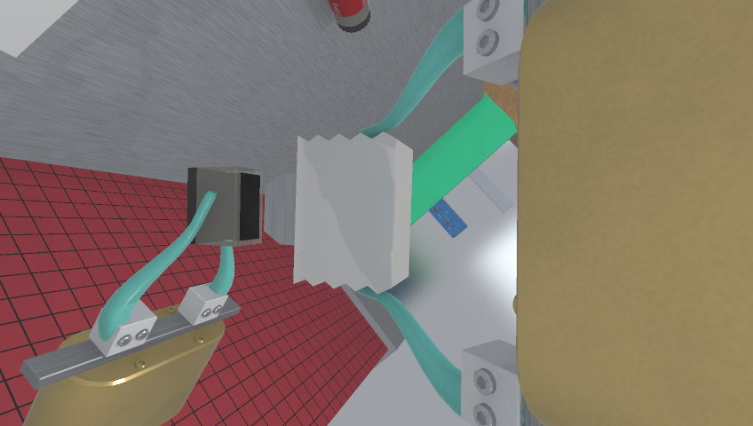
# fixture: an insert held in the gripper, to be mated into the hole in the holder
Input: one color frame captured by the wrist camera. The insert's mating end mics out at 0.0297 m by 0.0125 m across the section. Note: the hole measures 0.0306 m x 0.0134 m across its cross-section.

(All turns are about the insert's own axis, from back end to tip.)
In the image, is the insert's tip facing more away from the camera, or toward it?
Away
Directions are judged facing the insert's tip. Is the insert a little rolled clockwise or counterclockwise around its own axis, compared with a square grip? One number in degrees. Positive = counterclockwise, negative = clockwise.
0
